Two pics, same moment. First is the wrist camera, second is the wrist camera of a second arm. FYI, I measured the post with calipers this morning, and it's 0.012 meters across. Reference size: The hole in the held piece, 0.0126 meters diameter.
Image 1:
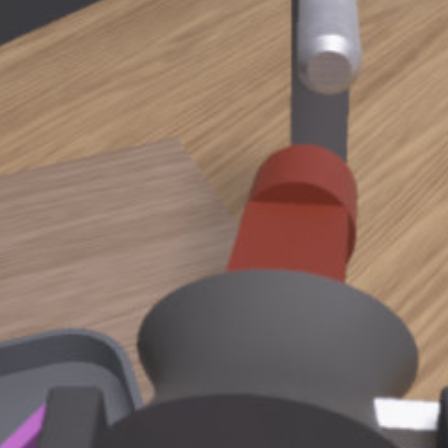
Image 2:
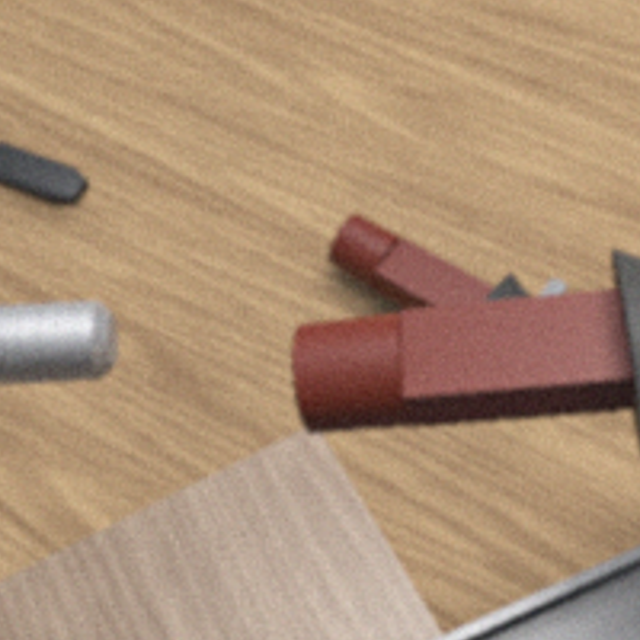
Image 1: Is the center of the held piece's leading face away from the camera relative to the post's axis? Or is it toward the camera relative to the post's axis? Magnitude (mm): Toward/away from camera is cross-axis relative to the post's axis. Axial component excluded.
away, 8 mm

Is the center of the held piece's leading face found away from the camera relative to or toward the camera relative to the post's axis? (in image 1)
away

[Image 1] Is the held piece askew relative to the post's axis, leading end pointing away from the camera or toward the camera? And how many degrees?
away, 11 degrees

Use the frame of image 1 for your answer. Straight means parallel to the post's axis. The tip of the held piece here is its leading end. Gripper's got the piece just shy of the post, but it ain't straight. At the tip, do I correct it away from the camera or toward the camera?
Toward

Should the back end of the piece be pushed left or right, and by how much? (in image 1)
Right, 3°

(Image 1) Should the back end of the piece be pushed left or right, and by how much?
Right, 3°
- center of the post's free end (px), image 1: (329, 70)
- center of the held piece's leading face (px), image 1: (304, 193)
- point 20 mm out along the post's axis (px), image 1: (330, 125)
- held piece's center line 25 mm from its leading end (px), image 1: (292, 264)
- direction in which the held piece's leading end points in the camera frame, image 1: [0.09, -0.31, 0.95]
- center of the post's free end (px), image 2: (112, 339)
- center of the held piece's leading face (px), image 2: (304, 378)
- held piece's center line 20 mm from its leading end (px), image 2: (435, 366)
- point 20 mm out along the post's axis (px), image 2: (245, 332)
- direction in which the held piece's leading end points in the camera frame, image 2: [-0.97, 0.11, 0.23]
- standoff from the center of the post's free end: 28 mm
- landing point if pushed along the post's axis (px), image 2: (120, 388)
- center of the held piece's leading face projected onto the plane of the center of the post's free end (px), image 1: (306, 107)
